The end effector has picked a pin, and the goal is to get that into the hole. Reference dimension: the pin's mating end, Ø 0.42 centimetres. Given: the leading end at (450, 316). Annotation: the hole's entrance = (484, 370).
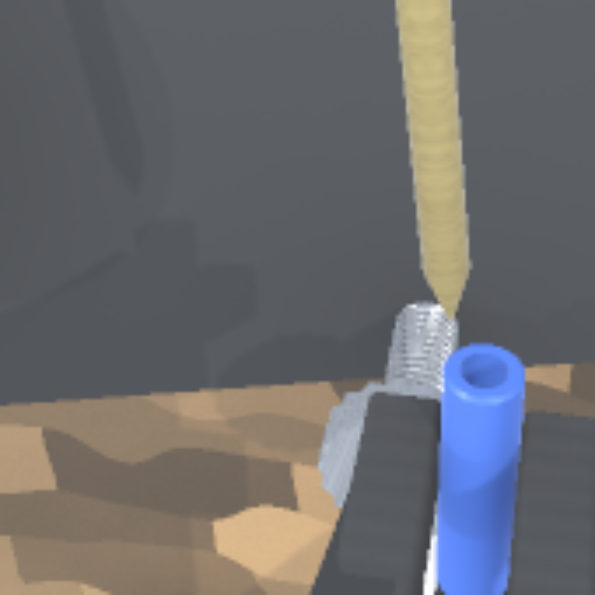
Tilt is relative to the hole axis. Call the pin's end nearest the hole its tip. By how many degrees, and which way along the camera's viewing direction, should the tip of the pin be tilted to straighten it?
4.2° toward the camera
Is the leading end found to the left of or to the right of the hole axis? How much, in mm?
3.3 mm left
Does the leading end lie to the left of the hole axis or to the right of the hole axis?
left
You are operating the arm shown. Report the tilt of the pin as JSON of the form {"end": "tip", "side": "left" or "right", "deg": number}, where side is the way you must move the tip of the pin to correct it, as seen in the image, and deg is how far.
{"end": "tip", "side": "left", "deg": 4.9}
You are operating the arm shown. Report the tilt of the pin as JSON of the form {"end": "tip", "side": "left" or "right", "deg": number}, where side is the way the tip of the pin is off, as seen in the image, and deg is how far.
{"end": "tip", "side": "right", "deg": 4.9}
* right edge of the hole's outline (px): (509, 372)
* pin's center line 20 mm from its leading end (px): (435, 146)
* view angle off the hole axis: 45.3 deg
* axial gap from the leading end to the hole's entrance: 6.7 mm
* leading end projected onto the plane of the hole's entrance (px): (448, 370)
